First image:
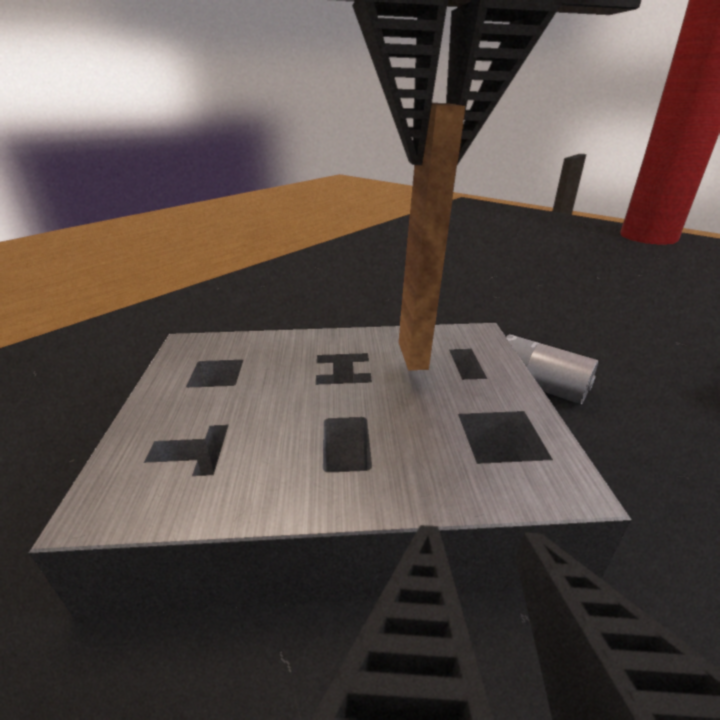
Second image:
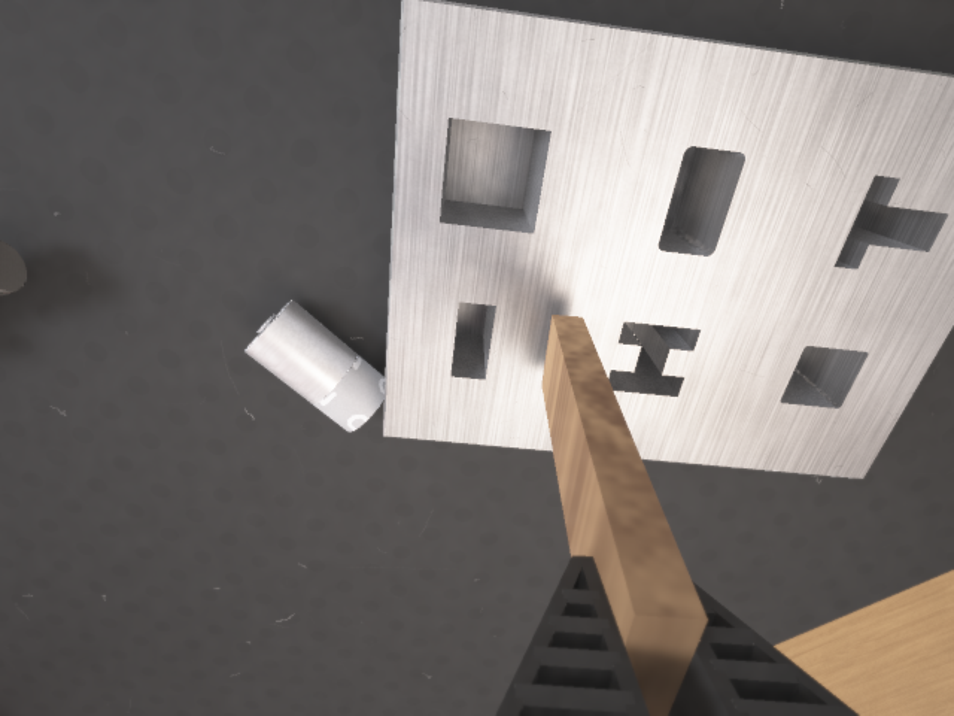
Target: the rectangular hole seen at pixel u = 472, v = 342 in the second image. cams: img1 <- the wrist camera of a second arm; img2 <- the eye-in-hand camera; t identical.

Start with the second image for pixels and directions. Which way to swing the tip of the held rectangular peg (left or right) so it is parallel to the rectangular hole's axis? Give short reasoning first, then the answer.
Tip at [561, 352]
50 mm back along its center line: [587, 448]
If it were straight, that would be at [595, 449]
The difference has a component of 7.8 px left
At about 4.4 px/mm, that's 7.8 / 4.4 = 1.8 mm
Its tail end leans asin(1.8 / 50) = 2° that way, so its tip points right
Final answer: left

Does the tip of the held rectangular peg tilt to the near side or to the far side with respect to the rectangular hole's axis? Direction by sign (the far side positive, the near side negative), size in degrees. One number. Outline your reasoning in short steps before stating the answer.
If it were straight, the held rectangular peg would be seen about 28° from end-on
It's seen about 27° from end-on
Its tail end leans 28 - 27 = 1° to the near side, so its tip points to the far side
Final answer: +1

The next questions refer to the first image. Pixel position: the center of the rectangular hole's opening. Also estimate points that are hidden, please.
[467, 363]

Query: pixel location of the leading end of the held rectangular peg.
[412, 355]

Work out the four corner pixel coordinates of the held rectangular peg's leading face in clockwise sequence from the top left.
[398, 342], [417, 342], [428, 369], [408, 370]

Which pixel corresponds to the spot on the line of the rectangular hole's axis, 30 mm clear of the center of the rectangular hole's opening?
[475, 307]

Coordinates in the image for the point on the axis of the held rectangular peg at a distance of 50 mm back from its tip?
[424, 251]

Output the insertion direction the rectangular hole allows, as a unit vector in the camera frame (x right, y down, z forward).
[0.01, 0.84, 0.54]

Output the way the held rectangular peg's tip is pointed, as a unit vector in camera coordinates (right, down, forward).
[-0.03, 0.84, 0.54]

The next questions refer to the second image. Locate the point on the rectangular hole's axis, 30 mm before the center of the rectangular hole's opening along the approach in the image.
[473, 389]

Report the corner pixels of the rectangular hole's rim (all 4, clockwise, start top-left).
[458, 301], [496, 305], [485, 380], [450, 376]

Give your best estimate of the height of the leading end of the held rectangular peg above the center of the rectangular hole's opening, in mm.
7.9 mm

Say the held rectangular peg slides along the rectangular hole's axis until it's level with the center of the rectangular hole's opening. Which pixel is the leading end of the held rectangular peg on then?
[557, 341]

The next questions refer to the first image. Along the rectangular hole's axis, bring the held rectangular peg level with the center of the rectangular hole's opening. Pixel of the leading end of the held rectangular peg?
[412, 369]

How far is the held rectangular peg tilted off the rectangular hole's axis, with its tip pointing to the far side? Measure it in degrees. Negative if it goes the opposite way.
0

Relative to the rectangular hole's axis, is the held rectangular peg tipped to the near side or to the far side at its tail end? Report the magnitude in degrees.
0°
